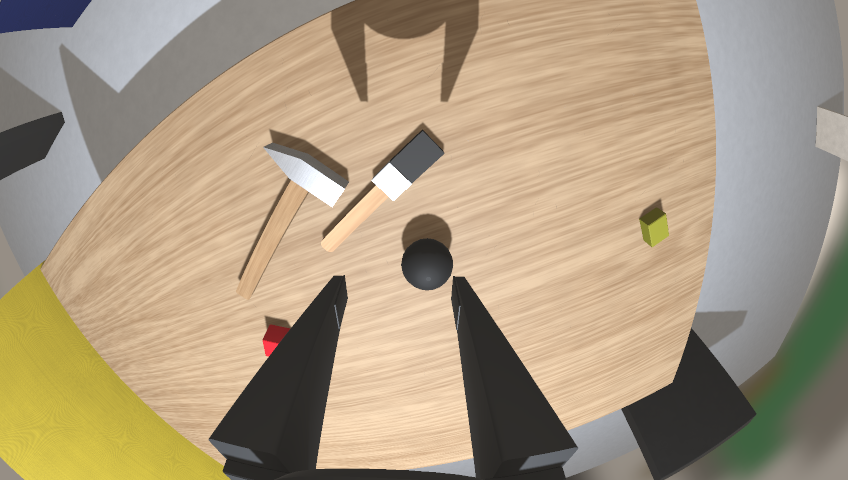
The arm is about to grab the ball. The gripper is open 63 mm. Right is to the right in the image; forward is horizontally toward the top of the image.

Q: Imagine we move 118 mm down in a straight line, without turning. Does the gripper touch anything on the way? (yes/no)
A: no
